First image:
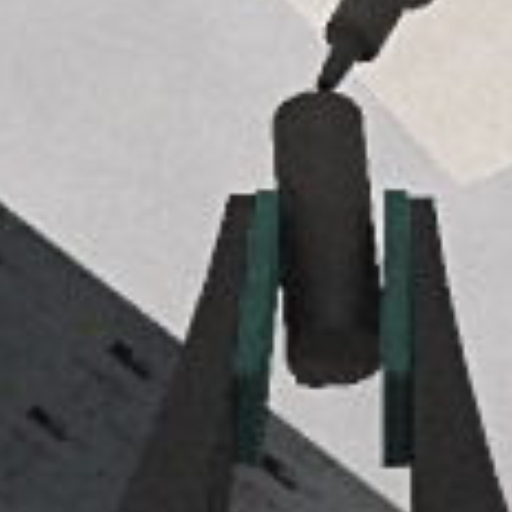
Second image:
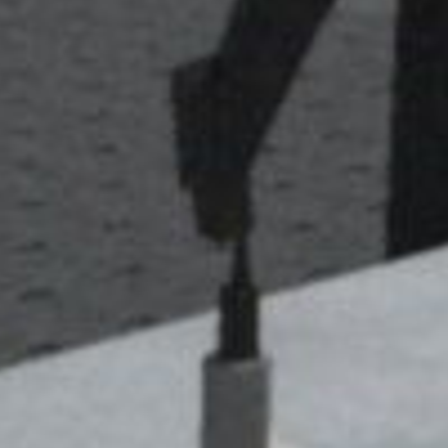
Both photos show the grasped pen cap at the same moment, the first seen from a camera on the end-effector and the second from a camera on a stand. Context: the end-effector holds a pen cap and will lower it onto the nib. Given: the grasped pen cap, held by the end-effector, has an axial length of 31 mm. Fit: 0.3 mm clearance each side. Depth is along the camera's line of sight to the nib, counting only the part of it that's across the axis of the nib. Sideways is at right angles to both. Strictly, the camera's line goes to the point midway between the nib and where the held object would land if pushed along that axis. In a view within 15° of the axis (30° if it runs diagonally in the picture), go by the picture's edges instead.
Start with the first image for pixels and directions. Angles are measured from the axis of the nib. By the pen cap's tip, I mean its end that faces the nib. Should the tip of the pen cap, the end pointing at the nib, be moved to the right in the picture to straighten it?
Yes

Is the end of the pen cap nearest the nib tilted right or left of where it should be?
left

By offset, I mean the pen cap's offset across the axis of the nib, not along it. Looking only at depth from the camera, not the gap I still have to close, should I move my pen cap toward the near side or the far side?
Toward the near side.

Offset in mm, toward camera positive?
-3 mm
